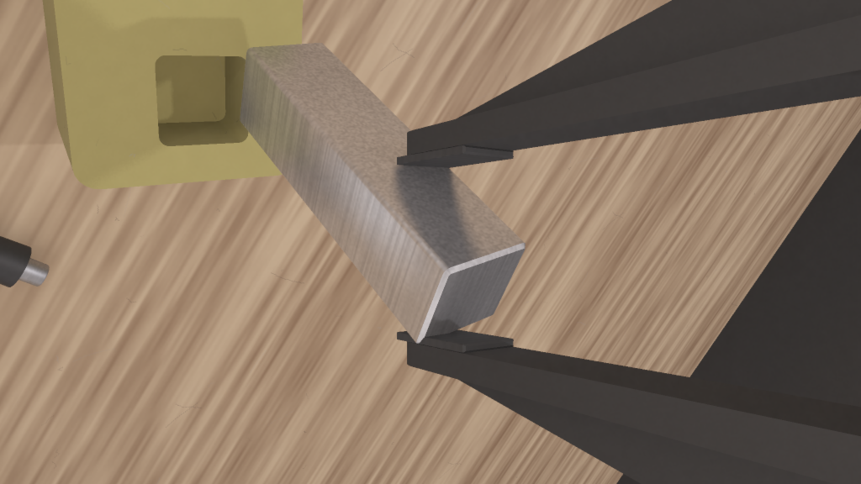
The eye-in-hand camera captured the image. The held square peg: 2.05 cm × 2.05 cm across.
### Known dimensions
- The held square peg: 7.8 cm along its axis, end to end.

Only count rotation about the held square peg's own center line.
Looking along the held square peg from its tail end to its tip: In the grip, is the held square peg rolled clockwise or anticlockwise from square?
Anticlockwise
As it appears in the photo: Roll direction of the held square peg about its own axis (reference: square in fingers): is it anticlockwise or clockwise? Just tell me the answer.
Anticlockwise
